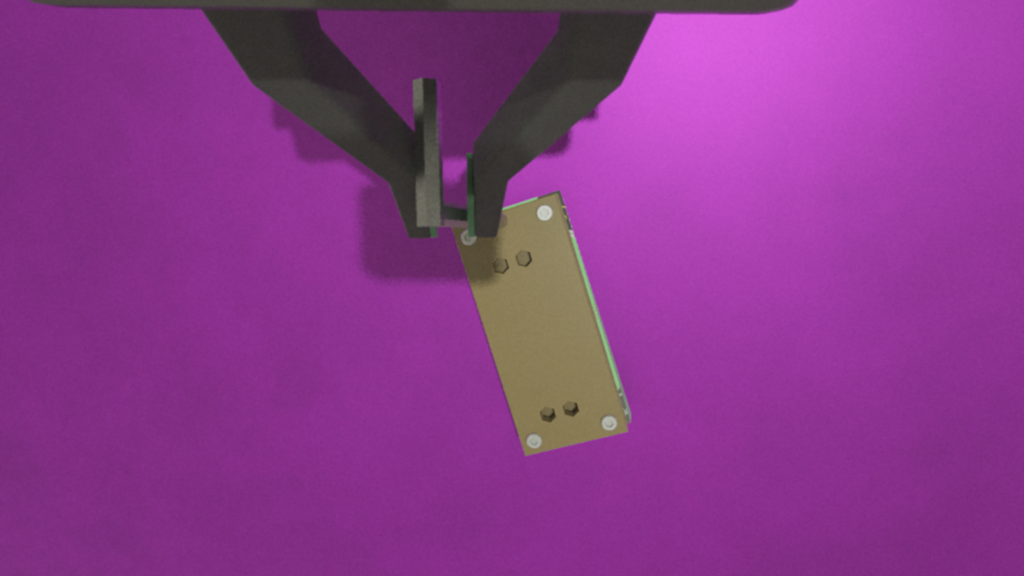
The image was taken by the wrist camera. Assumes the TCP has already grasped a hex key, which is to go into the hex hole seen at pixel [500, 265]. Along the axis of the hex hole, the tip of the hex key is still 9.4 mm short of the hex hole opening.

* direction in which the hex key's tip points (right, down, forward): [0.17, -0.09, 0.98]
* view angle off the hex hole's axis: 12°

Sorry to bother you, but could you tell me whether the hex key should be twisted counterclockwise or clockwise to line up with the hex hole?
Counterclockwise

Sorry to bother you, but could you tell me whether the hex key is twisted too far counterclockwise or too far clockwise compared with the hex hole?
Clockwise
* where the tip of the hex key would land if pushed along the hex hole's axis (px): (504, 219)
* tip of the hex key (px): (500, 220)

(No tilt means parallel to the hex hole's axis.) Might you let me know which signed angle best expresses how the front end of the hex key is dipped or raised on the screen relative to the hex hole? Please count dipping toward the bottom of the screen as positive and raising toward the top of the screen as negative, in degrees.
+3°
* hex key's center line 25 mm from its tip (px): (484, 218)
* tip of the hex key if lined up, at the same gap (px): (495, 268)

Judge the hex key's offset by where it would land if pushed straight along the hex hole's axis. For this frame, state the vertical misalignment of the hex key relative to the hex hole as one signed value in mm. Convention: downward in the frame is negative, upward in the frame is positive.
+16.7 mm

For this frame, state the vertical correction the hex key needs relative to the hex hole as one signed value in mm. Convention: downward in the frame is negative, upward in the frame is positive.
-16.7 mm
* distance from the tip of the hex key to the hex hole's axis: 16.8 mm
